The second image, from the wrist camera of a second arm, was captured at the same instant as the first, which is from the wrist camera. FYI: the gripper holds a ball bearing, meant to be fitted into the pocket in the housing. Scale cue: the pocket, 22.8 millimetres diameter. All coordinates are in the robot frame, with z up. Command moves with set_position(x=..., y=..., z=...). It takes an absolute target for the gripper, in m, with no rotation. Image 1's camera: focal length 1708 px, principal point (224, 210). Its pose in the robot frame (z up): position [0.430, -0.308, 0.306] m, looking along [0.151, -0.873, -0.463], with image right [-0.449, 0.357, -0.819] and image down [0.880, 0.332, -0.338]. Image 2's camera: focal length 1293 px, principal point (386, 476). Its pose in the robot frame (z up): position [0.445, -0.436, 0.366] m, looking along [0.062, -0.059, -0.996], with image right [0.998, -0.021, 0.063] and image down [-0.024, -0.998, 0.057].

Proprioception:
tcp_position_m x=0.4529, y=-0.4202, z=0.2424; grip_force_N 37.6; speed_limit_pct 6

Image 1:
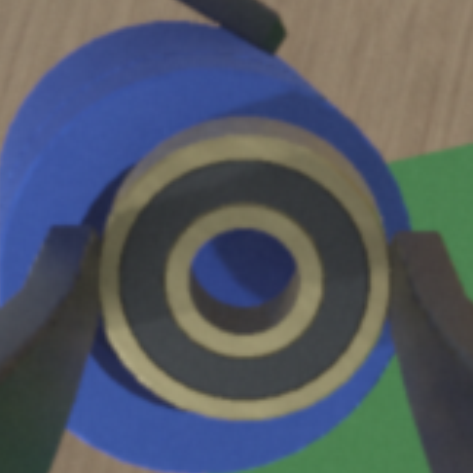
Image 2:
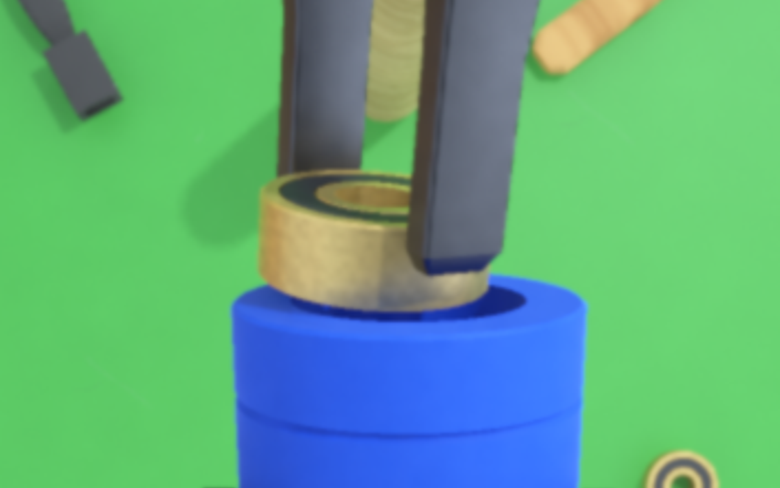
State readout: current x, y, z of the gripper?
x=0.4529, y=-0.4202, z=0.2424
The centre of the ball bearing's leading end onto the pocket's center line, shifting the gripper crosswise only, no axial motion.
set_position(x=0.4562, y=-0.4205, z=0.2435)
